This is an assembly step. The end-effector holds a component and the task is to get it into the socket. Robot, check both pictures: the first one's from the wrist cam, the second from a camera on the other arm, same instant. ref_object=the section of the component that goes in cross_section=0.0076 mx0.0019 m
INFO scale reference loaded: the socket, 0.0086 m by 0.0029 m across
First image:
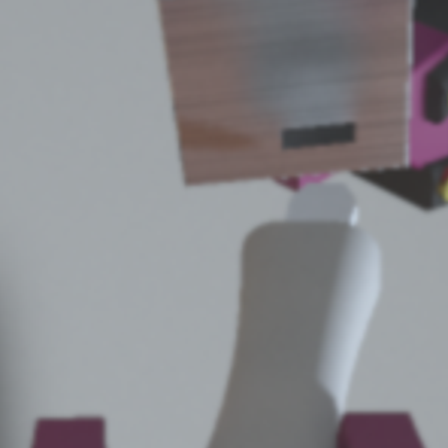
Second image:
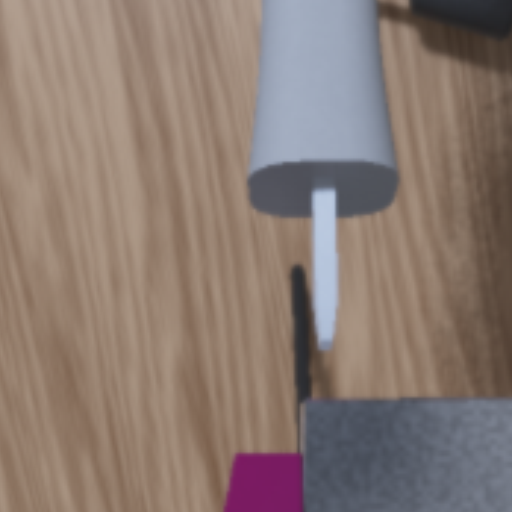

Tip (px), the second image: (326, 345)
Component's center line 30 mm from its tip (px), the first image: (289, 375)
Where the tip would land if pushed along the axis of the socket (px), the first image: (325, 160)
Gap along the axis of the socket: 4.9 mm
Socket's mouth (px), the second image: (363, 399)
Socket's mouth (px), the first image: (317, 136)
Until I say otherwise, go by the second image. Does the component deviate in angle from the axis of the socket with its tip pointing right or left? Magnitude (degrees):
Right, 1 deg
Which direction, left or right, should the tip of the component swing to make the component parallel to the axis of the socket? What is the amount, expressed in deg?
Left, 1 deg
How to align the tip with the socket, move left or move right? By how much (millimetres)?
Right, 3.4 mm
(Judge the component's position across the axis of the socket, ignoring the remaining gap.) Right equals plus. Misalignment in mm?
-3.4 mm
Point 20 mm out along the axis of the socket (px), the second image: (362, 176)
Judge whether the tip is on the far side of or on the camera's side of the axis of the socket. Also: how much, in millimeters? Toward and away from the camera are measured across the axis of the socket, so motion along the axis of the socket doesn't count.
Camera's side, 0.9 mm
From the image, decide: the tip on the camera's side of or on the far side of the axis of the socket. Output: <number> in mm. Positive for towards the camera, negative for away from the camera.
0.9
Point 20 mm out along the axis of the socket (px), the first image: (322, 249)
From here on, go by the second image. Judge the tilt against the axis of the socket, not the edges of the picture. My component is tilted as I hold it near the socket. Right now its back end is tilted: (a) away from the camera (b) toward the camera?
a
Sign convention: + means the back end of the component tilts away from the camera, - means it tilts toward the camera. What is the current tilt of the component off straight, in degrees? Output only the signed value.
+9
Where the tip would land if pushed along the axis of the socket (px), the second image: (326, 399)
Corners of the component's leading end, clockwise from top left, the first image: (308, 182), (344, 182), (344, 189), (308, 189)
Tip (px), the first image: (326, 186)
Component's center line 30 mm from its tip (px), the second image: (319, 20)
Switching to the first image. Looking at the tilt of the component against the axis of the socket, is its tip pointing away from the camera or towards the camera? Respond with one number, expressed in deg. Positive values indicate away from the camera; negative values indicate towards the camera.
0
